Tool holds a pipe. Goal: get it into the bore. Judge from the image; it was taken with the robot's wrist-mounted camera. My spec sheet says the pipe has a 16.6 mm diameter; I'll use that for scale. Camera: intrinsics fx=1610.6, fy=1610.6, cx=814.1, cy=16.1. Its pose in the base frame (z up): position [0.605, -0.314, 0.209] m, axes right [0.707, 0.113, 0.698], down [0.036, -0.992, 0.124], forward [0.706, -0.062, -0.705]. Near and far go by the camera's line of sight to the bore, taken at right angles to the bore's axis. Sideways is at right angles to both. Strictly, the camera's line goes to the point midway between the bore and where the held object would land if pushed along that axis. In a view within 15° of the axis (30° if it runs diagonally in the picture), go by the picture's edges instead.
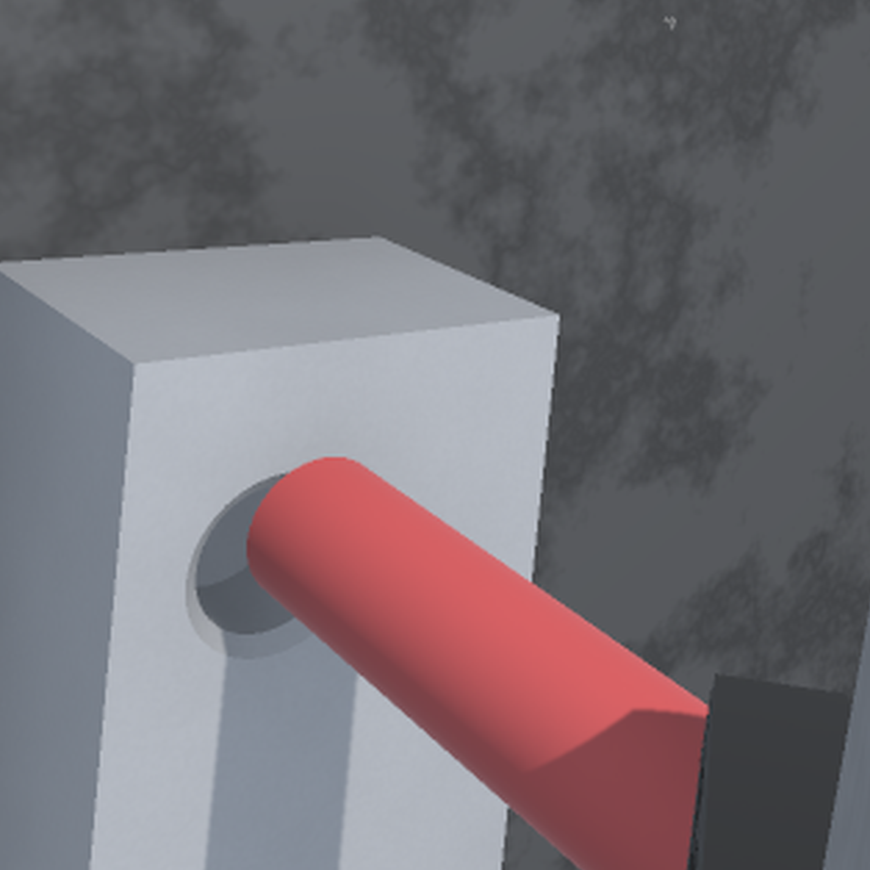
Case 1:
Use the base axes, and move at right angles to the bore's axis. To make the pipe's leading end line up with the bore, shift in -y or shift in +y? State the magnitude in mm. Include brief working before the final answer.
Move down in the image ≈ 5.4 mm, along [-0.65, -0.76, 0.00]
Move away from the camera ≈ 0.5 mm, along [0.76, -0.65, 0.00]
y: 5.4 × -0.76 + 0.5 × -0.65 = -4.4 mm
Answer: 4.4 mm -y
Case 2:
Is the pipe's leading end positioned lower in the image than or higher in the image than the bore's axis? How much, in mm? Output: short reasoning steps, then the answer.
Tip at (316, 527), bore at (278, 564)
Gap along the axis ≈ 2.1 mm
Pushed straight in, it lands at (307, 521)
Its miss has a component of 52.3 px up in the image
Scale that way ≈ 9.63 px/mm
Offset = 52.3 / 9.63 = 5.4 mm
Answer: 5.4 mm higher
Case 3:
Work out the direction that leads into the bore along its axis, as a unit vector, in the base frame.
[0.00, 0.00, -1.00]
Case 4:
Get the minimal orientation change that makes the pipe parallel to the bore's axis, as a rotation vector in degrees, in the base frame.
[-1, 0, 0]
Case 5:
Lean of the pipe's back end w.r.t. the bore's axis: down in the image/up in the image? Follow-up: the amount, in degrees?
1° down
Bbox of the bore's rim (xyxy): [203, 488, 348, 640]
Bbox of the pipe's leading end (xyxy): [246, 456, 382, 599]
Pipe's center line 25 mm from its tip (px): (431, 618)
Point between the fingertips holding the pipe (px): (748, 862)
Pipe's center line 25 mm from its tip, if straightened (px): (433, 612)
